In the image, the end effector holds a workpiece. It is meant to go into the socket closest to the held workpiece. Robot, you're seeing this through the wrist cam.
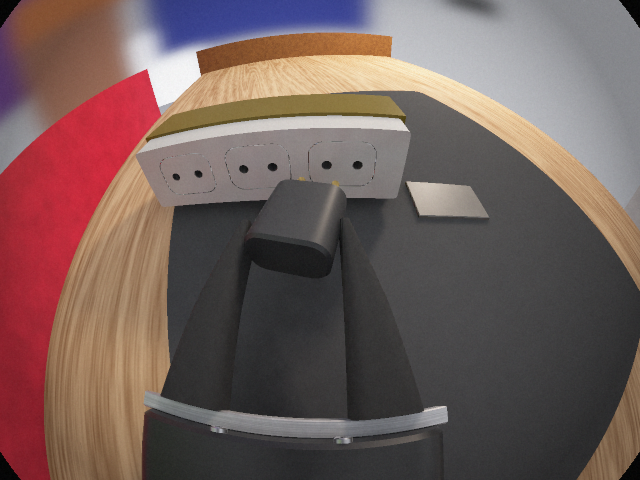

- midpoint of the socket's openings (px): (342, 165)
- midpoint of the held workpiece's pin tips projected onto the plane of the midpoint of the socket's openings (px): (318, 164)
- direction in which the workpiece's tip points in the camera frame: [0.23, -0.72, 0.66]
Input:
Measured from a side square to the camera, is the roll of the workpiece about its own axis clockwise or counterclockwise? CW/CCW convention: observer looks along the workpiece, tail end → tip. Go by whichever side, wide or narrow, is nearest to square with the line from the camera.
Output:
counterclockwise
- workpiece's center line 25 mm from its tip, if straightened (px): (318, 212)
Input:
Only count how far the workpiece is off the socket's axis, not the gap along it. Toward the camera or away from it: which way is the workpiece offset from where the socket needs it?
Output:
Toward
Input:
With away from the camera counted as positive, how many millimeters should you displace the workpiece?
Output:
1.4 mm
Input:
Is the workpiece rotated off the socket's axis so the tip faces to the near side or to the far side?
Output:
far side
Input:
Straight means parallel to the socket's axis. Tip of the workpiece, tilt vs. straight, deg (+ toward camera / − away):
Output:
-4°
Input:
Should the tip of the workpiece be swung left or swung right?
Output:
It should be swung left.
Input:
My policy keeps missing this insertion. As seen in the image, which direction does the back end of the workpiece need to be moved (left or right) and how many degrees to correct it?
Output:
Right, 13 degrees
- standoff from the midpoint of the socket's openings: 17.6 mm
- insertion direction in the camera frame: [0.00, -0.77, 0.64]
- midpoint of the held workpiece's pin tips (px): (318, 181)
